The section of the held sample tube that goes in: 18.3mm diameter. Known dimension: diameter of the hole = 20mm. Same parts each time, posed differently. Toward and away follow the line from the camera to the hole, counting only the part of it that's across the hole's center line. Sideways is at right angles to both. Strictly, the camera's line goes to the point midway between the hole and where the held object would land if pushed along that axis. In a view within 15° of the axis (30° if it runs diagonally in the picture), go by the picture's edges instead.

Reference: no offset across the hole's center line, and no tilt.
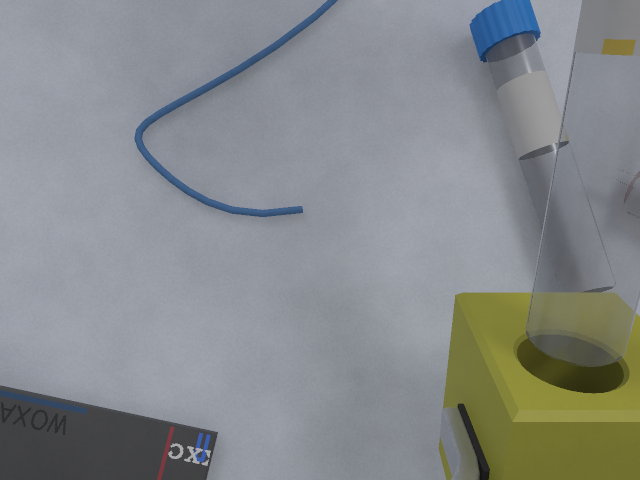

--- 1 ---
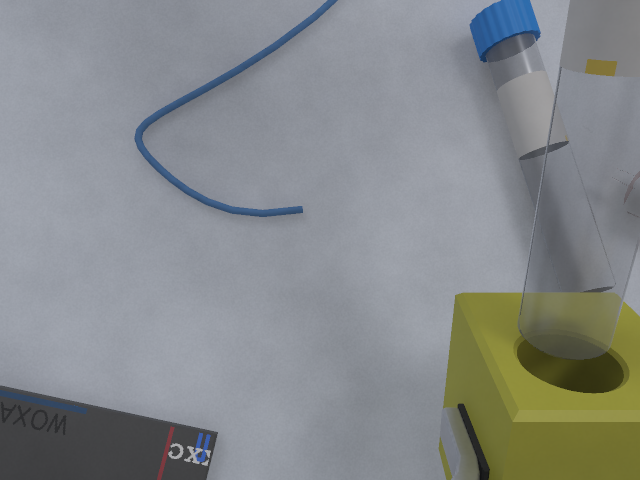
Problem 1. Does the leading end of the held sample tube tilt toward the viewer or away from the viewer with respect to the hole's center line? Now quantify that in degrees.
Away, 5°
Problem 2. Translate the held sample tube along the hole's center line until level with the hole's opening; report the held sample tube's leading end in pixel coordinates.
(560, 342)
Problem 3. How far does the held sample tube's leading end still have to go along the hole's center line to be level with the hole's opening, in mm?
2.1 mm

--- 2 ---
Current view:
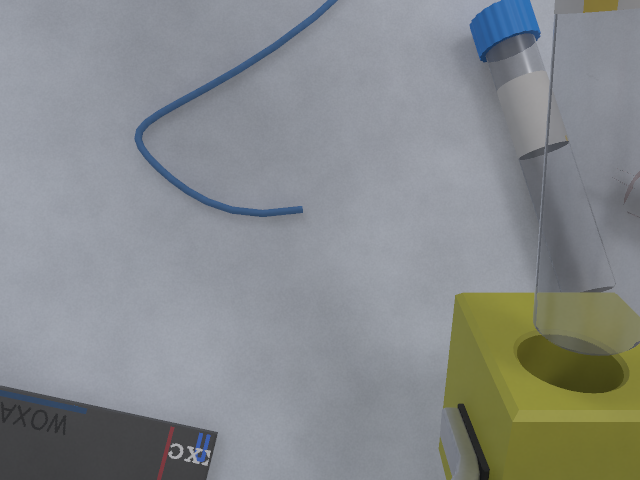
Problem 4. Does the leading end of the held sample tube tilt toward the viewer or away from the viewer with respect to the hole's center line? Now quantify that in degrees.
Away, 3°
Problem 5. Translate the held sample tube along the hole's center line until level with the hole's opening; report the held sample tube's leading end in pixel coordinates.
(574, 375)
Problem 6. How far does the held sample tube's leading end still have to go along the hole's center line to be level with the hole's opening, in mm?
10.5 mm

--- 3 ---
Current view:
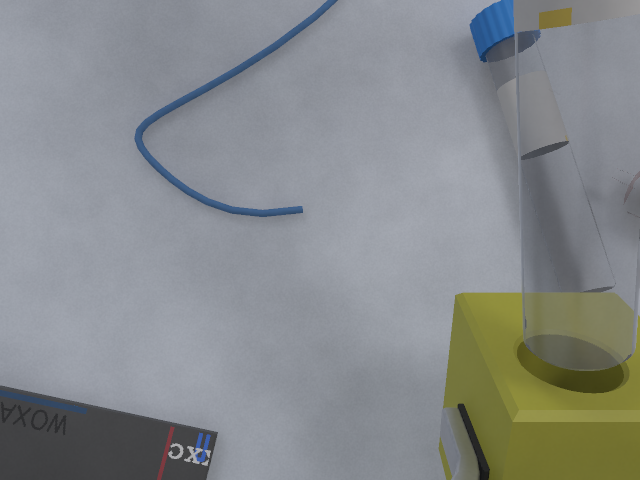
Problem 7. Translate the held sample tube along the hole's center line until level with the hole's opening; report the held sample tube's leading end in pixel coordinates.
(567, 385)
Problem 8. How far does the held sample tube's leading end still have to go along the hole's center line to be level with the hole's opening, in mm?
9.2 mm

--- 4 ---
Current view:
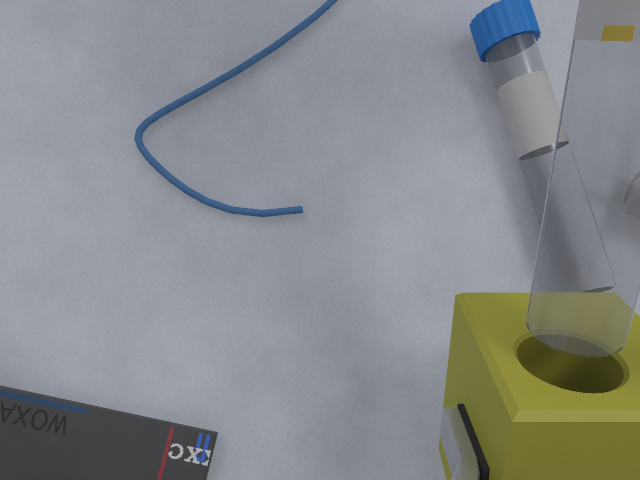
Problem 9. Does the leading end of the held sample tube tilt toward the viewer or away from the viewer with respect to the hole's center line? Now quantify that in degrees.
0°
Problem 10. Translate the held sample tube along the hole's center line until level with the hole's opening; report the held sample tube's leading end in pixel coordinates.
(568, 357)
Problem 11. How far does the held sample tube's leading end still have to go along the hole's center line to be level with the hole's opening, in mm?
5.8 mm

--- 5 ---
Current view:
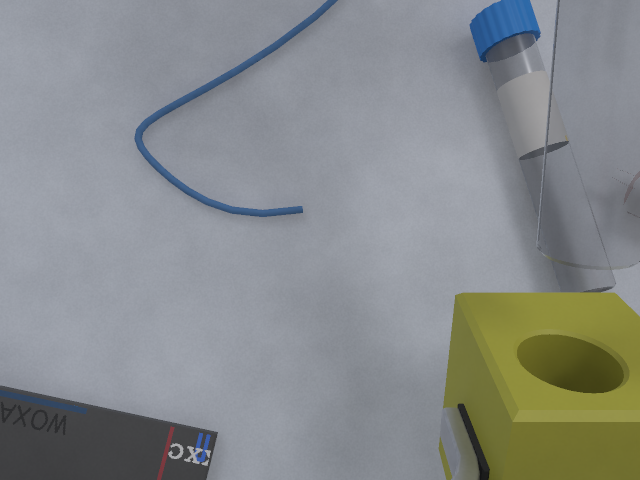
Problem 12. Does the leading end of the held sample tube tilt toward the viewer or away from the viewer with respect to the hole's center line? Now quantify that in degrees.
Toward, 3°
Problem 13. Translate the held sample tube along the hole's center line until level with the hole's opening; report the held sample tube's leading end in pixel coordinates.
(566, 357)
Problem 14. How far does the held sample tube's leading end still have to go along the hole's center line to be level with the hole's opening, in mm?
23.0 mm
